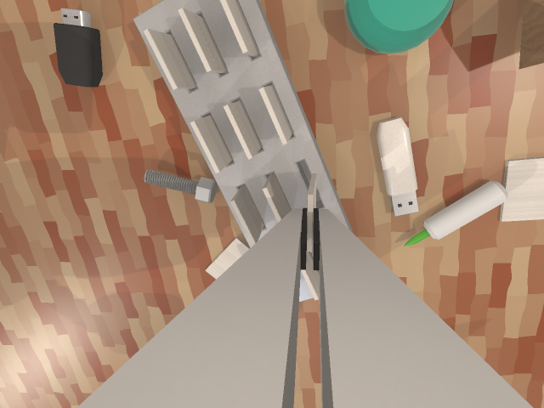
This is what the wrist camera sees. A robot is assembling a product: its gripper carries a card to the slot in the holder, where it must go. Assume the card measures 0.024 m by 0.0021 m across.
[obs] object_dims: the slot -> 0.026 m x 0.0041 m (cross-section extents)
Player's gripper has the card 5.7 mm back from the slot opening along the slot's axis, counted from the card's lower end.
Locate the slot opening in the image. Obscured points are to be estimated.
(310, 185)

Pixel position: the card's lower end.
(314, 197)

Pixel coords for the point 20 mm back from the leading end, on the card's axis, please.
(311, 213)

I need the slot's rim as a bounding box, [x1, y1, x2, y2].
[296, 160, 324, 210]

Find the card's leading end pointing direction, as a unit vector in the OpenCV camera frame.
[0.17, -0.34, 0.92]

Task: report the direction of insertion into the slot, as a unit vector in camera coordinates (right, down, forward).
[0.14, -0.36, 0.92]

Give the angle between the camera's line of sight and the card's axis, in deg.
19

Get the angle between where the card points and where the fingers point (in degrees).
3

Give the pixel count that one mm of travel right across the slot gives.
2.1

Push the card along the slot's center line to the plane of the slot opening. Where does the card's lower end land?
(314, 193)

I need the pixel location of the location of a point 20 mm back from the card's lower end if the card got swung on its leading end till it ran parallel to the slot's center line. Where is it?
(313, 213)

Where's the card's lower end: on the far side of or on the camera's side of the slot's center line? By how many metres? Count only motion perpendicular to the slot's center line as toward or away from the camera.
0.0039 m to the far side

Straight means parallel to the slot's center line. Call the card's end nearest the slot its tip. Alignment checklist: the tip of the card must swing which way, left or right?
left

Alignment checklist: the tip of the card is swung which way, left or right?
right

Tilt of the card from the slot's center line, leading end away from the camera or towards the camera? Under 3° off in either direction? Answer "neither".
neither

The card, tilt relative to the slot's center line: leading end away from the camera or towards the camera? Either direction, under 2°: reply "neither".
neither

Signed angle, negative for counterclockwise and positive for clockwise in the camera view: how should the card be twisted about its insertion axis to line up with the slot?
-23°

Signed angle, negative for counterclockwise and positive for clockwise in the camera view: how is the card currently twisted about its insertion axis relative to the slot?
23°
